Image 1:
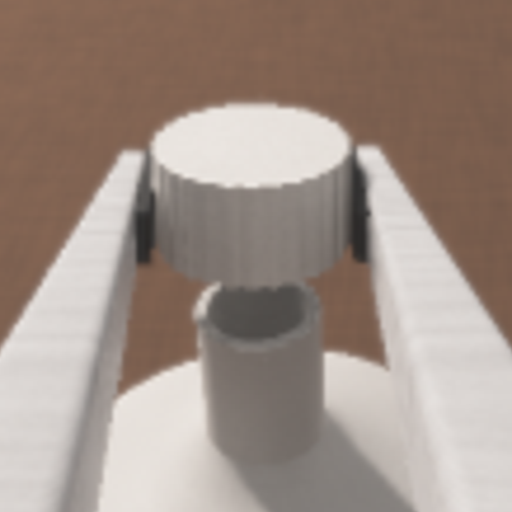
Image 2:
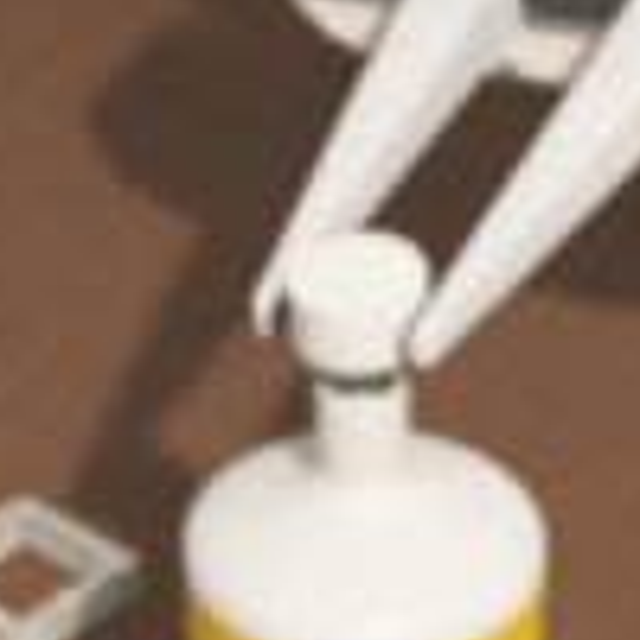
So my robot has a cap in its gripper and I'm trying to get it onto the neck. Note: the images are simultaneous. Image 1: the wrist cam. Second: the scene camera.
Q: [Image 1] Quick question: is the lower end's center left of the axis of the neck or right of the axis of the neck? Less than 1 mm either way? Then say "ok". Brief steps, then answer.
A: Lower end at (252,237), neck at (258,306)
Gap along the axis ≈ 9.3 mm
Pushed straight on, it lands at (257,305)
Its miss has a component of 1.0 px left
Scale that way ≈ 8.71 px/mm
Offset = 1.0 / 8.71 = 0.1 mm
So: ok
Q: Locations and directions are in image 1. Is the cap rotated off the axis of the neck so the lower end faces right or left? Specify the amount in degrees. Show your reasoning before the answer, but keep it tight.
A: Lower end at (252,237)
10 mm back along its center line: (251,155)
If it were straight, that would be at (247,159)
The difference has a component of 4.1 px right
At about 9.18 px/mm, that's 4.1 / 9.18 = 0.4 mm
Its top leans asin(0.4 / 10) = 2° that way, so its lower end points left
So: Left, 2°
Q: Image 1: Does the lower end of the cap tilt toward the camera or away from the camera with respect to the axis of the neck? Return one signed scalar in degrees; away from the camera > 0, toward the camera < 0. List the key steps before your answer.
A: Lower end at (252,237)
10 mm back along its center line: (251,155)
If it were straight, that would be at (247,159)
The difference has a component of 3.9 px away from the camera
At about 4.63 px/mm, that's 3.9 / 4.63 = 0.8 mm
Its top leans asin(0.8 / 10) = 5° that way, so its lower end points toward the camera
So: -5
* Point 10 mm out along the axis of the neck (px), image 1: (253,232)
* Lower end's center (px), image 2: (361,332)
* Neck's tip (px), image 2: (361,380)
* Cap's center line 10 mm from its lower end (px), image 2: (355,281)
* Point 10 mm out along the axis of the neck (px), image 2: (360,327)
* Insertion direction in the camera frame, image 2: [0.05, 0.86, 0.50]
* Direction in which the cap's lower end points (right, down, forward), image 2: [0.13, 0.83, 0.55]
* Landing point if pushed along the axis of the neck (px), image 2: (361,381)
